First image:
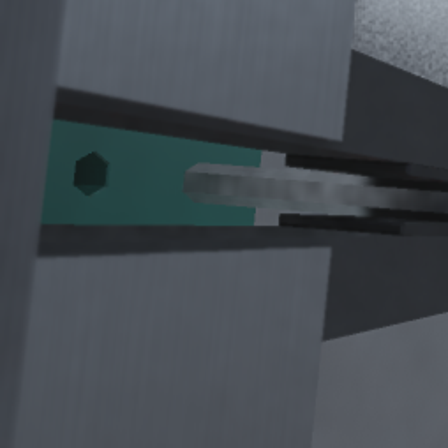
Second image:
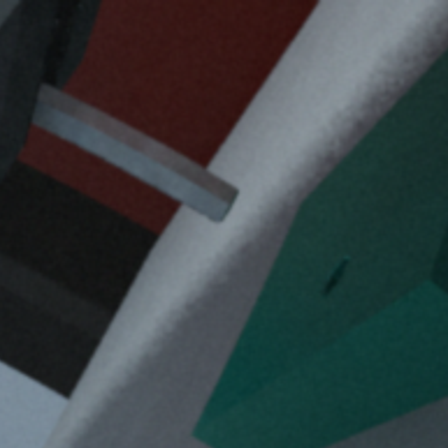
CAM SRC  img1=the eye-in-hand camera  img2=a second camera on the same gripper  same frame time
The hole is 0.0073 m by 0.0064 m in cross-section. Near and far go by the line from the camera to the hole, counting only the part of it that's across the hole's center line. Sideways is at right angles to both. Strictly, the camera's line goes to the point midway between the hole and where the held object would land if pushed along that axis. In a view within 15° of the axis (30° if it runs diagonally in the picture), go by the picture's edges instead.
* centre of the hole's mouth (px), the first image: (92, 174)
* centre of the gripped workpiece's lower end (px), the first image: (194, 182)
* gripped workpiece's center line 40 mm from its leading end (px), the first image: (430, 201)
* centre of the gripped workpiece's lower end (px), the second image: (229, 207)
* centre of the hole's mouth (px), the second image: (334, 276)
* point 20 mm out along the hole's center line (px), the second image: (214, 198)
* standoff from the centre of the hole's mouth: 17.6 mm
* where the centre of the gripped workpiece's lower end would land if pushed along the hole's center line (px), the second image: (334, 276)
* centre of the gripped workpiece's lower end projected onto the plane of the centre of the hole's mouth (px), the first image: (92, 174)
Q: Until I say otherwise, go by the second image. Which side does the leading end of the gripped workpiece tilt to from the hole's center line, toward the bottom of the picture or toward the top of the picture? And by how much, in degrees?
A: 0°
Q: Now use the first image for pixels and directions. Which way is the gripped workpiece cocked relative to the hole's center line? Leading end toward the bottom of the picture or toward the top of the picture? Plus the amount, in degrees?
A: 0°
